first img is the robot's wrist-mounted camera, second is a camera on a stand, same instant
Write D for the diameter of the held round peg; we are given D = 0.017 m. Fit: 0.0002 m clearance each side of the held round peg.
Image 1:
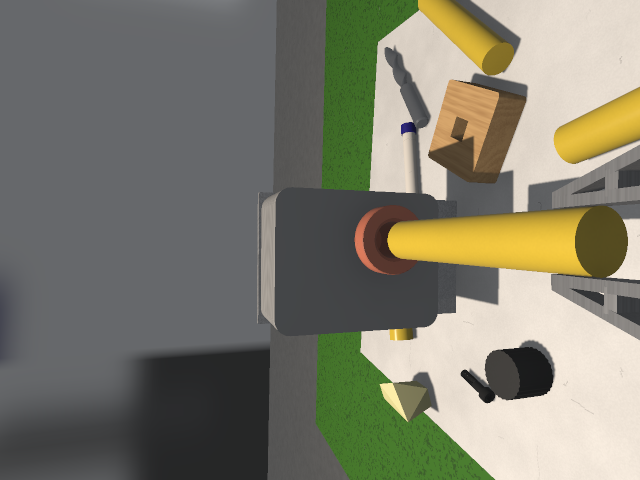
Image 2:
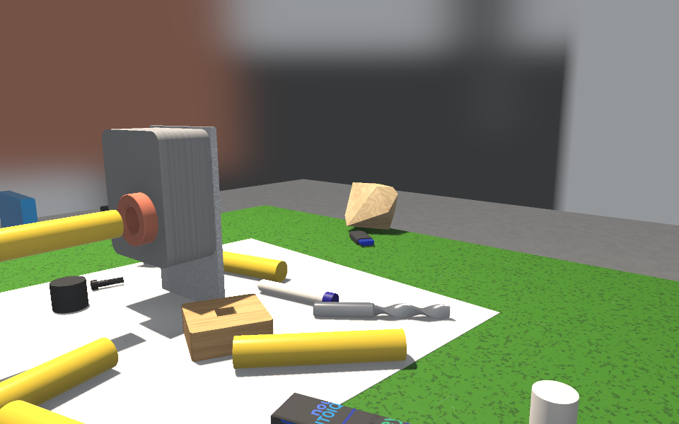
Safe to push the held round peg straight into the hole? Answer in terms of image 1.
Yes. It's lined up and straight, so push it straight in.
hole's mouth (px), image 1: (394, 239)
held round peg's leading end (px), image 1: (404, 240)
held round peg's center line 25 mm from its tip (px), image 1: (437, 240)
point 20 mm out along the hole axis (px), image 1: (417, 240)
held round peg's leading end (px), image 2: (116, 223)
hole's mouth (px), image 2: (130, 220)
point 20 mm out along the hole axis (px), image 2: (98, 226)
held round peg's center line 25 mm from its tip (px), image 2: (73, 231)
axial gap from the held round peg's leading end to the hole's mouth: 9.1 mm
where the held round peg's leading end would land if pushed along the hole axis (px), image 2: (130, 221)
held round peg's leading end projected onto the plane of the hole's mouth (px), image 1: (394, 239)
